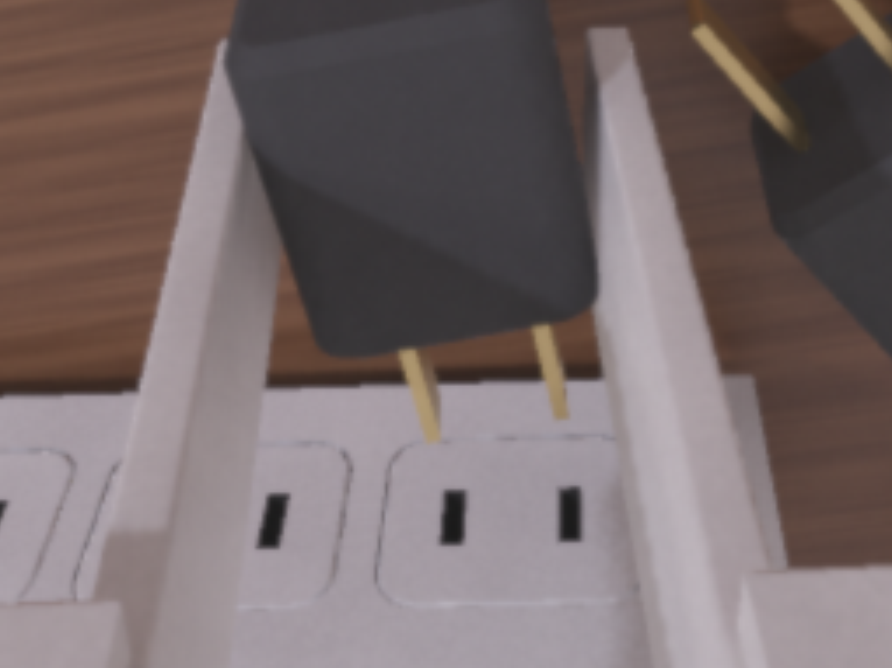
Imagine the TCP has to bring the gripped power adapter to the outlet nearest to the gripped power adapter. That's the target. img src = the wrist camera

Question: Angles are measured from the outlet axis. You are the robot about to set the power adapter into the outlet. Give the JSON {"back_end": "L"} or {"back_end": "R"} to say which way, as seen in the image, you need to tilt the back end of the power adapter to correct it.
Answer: {"back_end": "R"}
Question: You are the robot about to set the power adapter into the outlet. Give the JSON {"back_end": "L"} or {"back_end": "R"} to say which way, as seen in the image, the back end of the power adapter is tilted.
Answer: {"back_end": "L"}
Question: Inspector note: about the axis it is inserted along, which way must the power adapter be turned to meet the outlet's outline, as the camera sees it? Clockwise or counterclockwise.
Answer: clockwise
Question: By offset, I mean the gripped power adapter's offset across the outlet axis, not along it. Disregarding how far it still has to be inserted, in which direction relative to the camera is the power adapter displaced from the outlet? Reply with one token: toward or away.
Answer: toward
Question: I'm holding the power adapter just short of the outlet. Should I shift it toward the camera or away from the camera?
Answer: I should shift it away from the camera.
